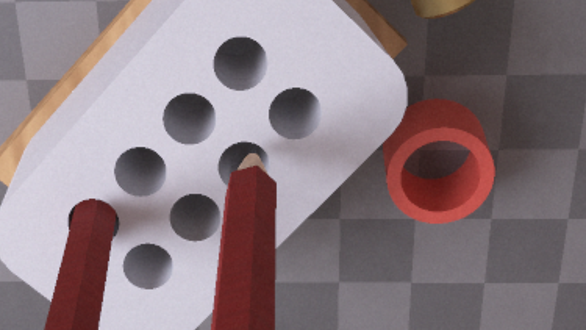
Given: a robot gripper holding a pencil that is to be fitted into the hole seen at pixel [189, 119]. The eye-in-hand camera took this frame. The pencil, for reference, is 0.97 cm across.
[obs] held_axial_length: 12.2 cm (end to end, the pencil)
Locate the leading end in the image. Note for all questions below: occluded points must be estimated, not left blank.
[253, 151]
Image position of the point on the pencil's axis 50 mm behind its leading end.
[245, 273]
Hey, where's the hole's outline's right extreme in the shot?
[216, 116]
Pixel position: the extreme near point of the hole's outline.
[186, 92]
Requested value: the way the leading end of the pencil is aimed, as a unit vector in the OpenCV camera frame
[0.04, -0.50, 0.87]
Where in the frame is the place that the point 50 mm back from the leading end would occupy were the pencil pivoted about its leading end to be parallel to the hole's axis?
[271, 253]
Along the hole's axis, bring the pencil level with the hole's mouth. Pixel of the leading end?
[252, 147]
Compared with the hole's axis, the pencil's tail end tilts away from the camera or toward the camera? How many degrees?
Away, 4°
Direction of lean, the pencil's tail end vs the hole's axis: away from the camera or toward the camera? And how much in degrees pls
Away, 4°
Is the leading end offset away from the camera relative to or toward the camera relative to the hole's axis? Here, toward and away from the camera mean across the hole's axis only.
Away
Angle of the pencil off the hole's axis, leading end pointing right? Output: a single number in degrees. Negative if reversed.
+5
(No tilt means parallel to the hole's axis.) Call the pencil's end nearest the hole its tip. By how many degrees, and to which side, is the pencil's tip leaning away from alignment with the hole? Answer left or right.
5 degrees, right
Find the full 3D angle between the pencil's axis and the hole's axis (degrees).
6°
